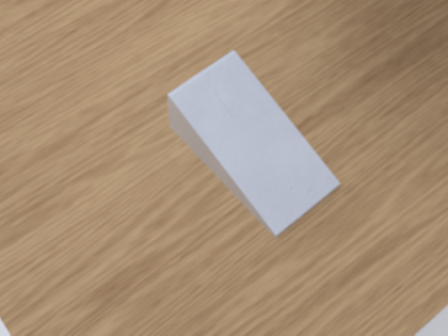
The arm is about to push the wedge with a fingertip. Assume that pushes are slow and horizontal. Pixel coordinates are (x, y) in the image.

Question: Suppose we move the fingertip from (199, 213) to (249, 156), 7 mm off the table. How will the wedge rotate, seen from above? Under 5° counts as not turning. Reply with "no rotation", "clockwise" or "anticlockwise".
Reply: anticlockwise
